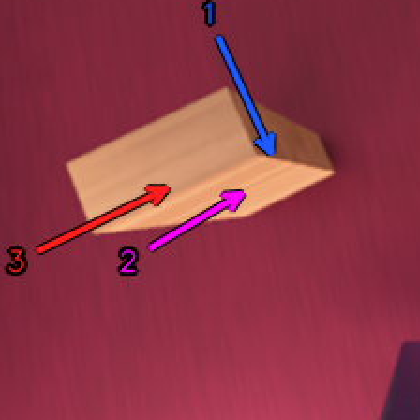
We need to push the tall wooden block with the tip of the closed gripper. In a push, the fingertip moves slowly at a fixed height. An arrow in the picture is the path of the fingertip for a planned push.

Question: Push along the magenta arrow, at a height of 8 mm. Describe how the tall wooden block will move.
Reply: It slides along with almost no turn.

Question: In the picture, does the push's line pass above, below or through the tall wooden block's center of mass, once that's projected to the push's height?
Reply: Through it

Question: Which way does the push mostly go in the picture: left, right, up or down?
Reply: right

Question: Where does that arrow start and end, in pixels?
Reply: From [151, 247] to [241, 194]
